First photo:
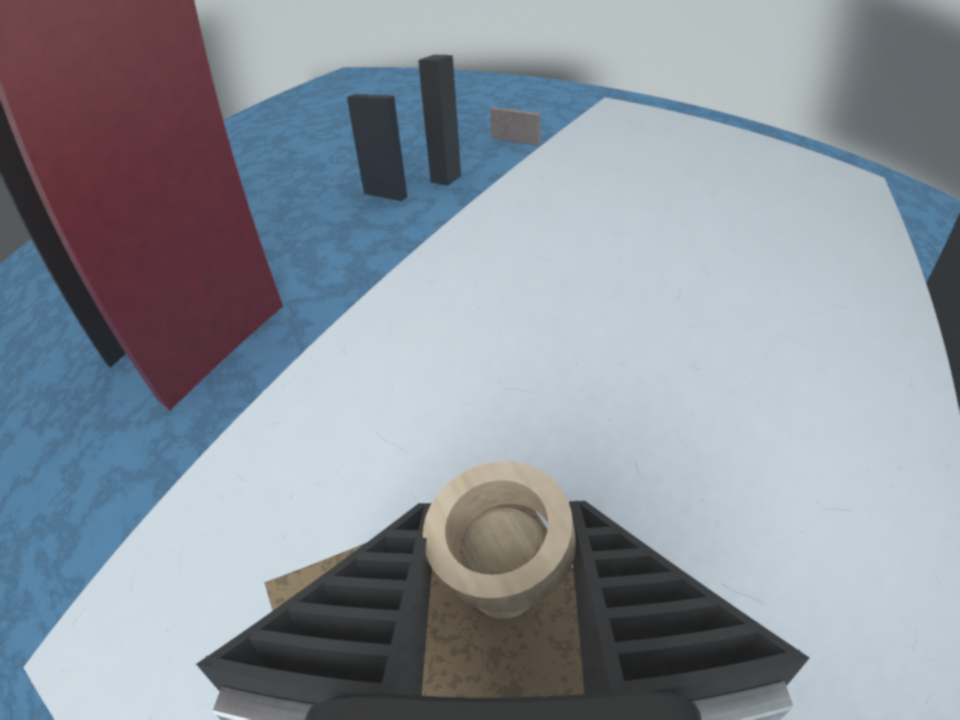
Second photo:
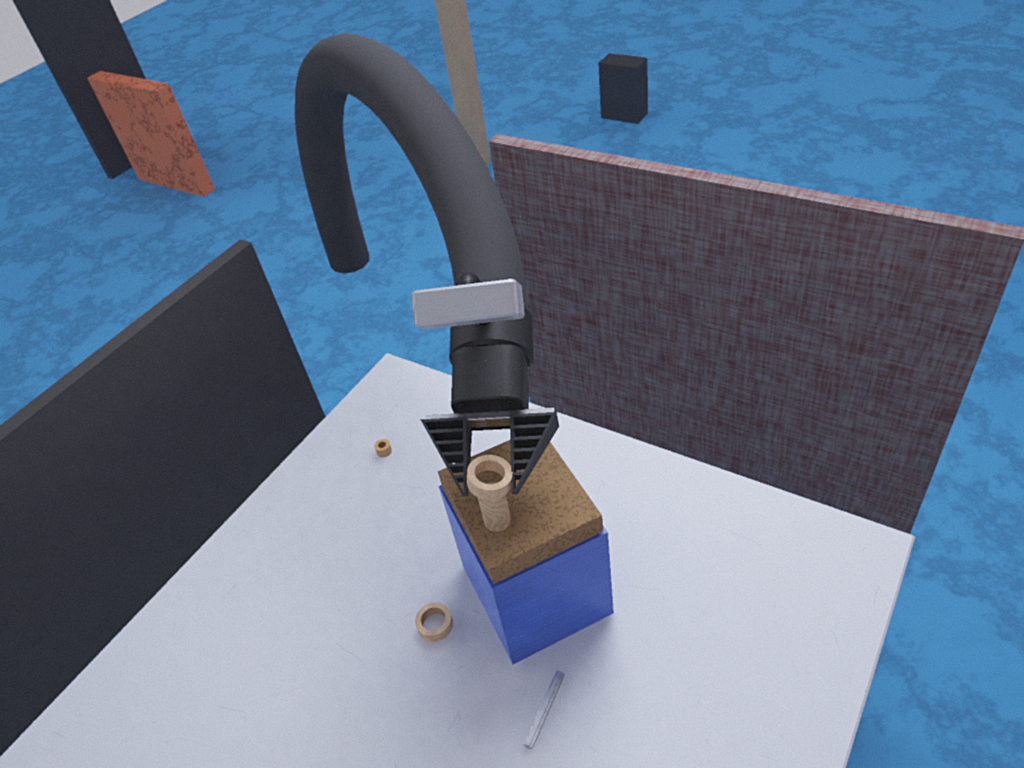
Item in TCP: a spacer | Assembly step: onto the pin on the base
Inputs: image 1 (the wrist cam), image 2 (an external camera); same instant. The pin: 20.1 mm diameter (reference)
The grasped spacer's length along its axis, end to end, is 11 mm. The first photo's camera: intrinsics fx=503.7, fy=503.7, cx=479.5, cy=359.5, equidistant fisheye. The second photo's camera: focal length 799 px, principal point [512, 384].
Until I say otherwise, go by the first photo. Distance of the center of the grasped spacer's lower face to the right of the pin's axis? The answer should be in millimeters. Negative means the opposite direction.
0.6
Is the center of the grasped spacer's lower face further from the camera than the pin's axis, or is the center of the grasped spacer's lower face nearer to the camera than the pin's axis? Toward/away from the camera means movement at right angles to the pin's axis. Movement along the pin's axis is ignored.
Nearer
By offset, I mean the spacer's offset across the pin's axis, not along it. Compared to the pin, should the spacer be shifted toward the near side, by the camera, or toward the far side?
Toward the far side, 3.7 mm.
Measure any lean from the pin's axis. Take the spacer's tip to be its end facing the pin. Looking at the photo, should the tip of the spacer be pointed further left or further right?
It should be pointed further left.
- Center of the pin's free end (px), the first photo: [503, 540]
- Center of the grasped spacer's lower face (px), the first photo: [505, 546]
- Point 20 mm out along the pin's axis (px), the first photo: [503, 501]
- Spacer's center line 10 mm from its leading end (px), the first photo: [497, 528]
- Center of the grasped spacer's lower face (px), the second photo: [489, 482]
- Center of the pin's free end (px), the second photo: [490, 491]
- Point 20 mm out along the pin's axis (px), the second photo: [486, 473]
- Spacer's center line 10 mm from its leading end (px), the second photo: [489, 473]
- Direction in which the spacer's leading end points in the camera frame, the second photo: [-0.06, 0.71, 0.70]
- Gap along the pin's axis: 5.3 mm
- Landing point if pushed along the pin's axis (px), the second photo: [490, 487]
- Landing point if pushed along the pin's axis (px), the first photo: [505, 554]
